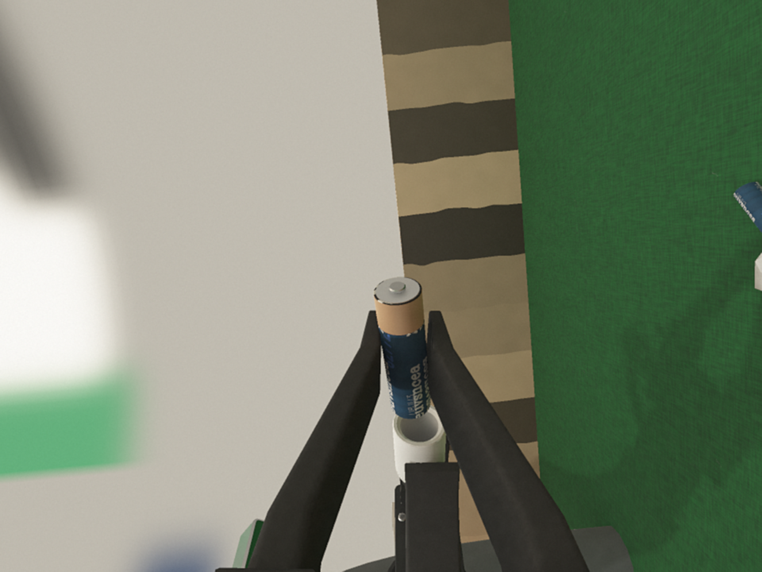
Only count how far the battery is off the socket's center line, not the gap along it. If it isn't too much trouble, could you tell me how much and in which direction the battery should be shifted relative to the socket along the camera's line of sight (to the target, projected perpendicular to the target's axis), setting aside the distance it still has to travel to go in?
9.3 mm away from the camera
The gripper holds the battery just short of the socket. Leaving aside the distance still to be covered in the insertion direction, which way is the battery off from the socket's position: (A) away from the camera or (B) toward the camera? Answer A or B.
B
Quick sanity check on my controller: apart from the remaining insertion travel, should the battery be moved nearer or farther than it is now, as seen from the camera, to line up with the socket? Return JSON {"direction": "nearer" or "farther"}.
{"direction": "farther"}
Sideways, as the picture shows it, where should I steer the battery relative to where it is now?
Further right
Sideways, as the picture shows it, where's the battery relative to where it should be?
Too far left
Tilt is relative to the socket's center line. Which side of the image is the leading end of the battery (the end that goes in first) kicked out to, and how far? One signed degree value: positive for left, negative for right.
-3°
